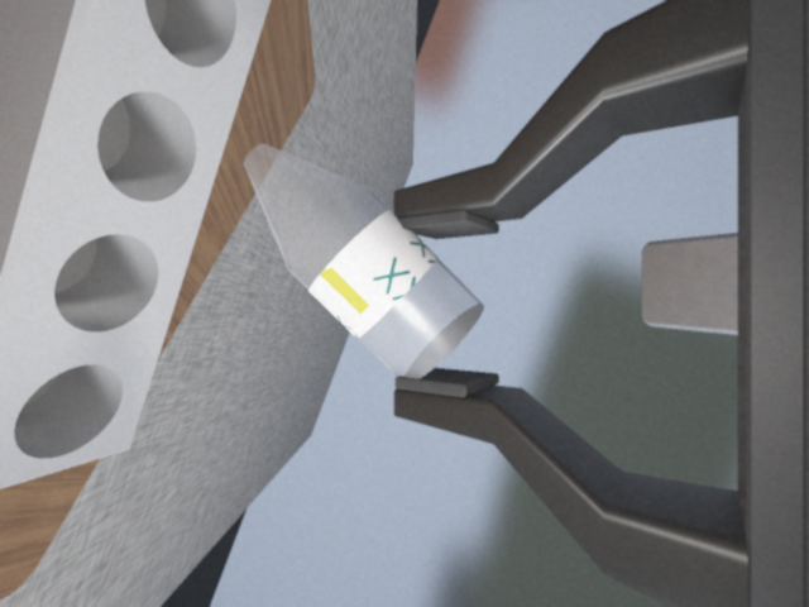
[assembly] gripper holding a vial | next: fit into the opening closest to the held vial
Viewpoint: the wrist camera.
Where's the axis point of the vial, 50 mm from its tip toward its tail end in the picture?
(421, 322)

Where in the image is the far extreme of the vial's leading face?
(262, 156)

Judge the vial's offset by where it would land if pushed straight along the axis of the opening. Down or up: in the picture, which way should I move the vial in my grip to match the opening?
down

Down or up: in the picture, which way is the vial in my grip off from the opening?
up

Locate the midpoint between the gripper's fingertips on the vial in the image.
(415, 303)

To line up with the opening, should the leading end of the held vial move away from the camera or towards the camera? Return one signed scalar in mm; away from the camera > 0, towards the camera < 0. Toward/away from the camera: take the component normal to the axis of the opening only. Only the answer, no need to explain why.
1

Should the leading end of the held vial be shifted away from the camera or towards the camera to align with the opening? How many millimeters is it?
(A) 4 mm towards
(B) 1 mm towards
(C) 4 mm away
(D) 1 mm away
D

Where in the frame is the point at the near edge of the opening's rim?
(98, 133)

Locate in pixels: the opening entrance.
(152, 149)

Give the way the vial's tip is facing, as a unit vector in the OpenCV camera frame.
[-0.70, -0.71, -0.07]

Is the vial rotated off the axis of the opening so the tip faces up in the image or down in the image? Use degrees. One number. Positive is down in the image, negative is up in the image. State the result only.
-27

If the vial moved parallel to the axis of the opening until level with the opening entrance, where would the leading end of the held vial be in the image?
(153, 122)

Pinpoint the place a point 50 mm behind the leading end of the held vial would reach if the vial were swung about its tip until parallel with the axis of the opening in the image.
(475, 226)

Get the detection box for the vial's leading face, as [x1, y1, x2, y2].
[244, 144, 266, 166]

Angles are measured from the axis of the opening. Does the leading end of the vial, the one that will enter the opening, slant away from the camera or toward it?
toward

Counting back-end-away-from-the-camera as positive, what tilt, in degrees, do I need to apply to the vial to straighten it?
-18 degrees

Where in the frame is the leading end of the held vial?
(255, 155)
